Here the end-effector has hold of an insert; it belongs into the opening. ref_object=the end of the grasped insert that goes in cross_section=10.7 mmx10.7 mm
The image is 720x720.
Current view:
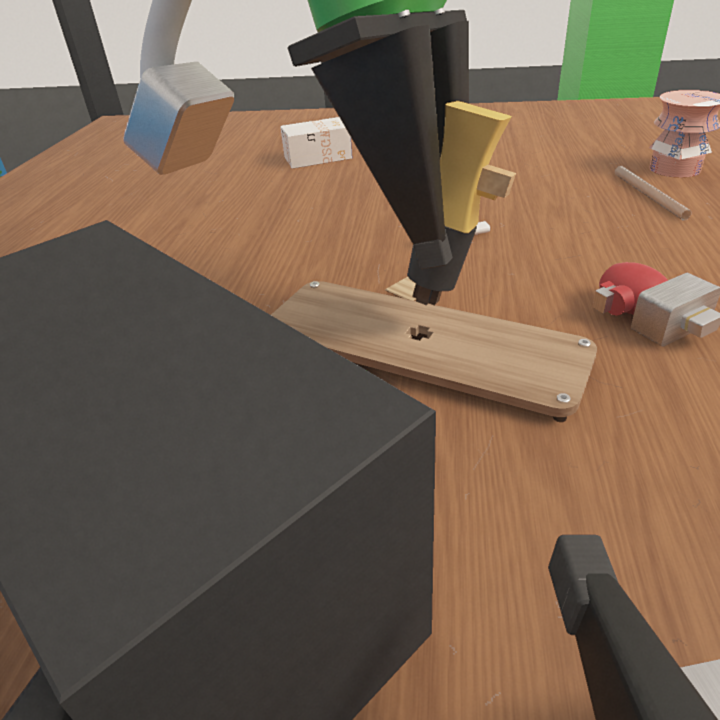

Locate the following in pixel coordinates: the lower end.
[425, 299]

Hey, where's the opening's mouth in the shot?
[419, 332]

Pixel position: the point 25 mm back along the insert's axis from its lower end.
[441, 244]

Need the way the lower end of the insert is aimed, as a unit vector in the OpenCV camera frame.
[-0.19, 0.83, 0.53]

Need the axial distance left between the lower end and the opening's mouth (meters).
0.0157 m

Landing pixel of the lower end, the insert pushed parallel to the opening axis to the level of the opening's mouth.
[425, 330]

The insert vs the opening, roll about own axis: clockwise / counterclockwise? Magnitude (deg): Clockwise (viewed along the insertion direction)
Counterclockwise, 2°

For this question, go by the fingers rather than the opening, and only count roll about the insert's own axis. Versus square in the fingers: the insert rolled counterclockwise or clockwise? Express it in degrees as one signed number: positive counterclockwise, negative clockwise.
0

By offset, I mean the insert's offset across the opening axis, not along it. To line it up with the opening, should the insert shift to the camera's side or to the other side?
the camera's side

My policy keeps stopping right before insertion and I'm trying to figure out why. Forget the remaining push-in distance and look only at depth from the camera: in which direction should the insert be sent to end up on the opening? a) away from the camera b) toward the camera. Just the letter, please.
b

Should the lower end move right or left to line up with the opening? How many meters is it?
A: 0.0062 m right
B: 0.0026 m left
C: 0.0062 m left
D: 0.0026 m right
B

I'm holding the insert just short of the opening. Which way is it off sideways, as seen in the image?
Right.

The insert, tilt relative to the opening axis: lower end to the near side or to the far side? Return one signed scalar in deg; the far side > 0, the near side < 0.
-6
